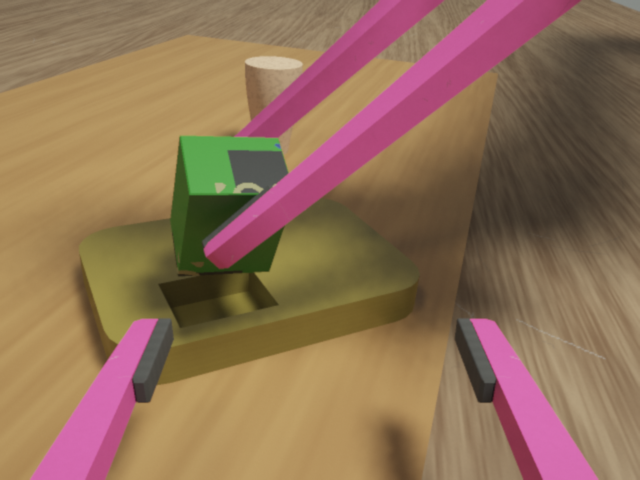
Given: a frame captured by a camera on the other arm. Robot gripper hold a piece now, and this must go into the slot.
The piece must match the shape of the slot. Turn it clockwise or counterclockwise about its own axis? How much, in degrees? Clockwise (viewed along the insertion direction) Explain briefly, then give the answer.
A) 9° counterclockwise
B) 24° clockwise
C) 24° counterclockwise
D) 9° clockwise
Across its leading end, its midline runs from (173, 248) to (262, 244)
Matched to the slot, that would run from (175, 253) to (260, 239)
So it's rolled about 9° clockwise
So: A
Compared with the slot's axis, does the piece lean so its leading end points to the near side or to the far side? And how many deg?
Far side, 22°
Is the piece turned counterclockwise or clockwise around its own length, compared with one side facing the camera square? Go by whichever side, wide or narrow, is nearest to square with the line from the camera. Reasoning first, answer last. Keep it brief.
Across its leading end, its midline runs from (173, 248) to (262, 244)
Square to the camera, that would run from (174, 236) to (262, 255)
So it's rolled about 18° counterclockwise
So: Counterclockwise
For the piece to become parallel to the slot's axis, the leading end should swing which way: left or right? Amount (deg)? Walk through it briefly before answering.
Leading end at (219, 246)
20 mm back along its center line: (232, 183)
If it were straight, that would be at (217, 161)
The difference has a component of 14.5 px right
At about 5.02 px/mm, that's 14.5 / 5.02 = 2.9 mm
Its upper end leans asin(2.9 / 20) = 8° that way, so its leading end points left
So: Right, 8°
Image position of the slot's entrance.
(217, 294)
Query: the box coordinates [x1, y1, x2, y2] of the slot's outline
[158, 265, 279, 328]
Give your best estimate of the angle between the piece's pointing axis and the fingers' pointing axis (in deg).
50°
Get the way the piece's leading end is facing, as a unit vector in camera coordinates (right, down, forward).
[-0.25, 0.61, 0.75]
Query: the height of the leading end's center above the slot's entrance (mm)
13.3 mm
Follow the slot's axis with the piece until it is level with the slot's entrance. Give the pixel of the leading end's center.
(220, 296)
